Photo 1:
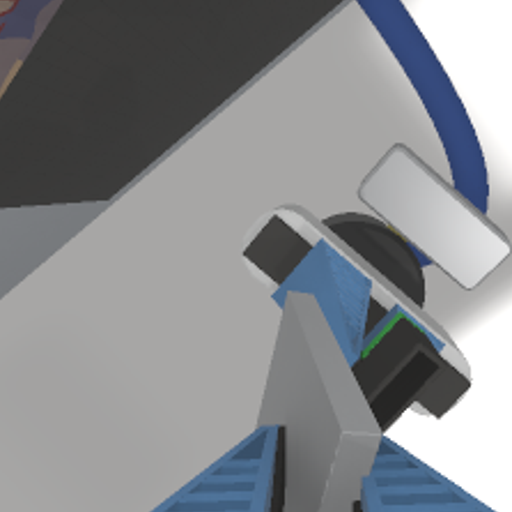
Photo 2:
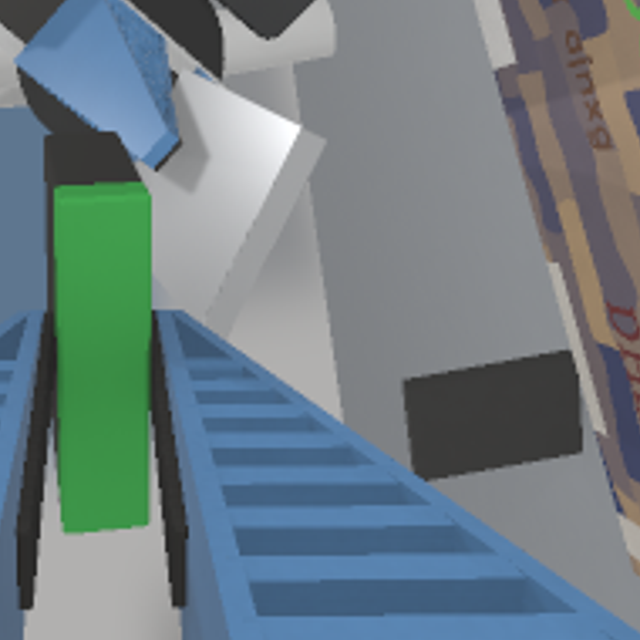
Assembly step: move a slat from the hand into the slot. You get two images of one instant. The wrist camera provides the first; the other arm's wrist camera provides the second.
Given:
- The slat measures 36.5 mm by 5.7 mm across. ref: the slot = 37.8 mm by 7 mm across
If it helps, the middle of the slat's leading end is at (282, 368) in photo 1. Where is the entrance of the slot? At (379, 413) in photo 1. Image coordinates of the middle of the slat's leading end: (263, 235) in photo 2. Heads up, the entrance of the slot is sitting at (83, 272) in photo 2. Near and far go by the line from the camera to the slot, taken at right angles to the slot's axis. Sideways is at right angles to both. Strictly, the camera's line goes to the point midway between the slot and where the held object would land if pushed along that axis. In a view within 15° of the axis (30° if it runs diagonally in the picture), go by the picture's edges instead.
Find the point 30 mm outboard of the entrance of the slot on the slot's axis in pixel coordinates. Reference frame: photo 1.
(405, 492)
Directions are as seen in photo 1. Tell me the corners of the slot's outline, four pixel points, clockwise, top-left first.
(419, 350), (440, 367), (340, 472), (320, 457)
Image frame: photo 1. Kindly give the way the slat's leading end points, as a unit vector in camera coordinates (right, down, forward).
[-0.21, -0.34, 0.92]
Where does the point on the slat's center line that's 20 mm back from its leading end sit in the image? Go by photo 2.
(208, 191)
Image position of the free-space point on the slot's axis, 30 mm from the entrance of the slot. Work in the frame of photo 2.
(65, 194)
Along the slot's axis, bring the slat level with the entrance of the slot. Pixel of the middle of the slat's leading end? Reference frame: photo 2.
(290, 269)
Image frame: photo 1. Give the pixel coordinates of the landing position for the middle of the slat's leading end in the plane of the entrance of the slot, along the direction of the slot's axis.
(282, 346)
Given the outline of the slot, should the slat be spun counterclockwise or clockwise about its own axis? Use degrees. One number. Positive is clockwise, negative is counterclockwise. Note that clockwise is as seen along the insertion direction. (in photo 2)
28
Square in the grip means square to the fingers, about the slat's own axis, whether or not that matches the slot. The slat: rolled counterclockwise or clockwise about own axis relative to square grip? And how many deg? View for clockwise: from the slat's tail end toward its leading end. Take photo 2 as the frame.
15° clockwise
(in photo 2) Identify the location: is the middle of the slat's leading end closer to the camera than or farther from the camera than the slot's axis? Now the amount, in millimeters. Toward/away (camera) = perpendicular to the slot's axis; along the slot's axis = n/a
14.8 mm farther
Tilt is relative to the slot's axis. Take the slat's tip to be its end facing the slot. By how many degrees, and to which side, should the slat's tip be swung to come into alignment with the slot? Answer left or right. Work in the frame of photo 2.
9 degrees, left
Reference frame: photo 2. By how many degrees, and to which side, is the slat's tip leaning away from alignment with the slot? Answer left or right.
9 degrees, right
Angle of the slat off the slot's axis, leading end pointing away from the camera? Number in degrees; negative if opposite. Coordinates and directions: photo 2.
5
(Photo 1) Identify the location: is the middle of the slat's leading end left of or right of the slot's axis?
left
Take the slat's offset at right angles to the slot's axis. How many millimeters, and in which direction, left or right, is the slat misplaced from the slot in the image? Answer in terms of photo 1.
20.6 mm, left
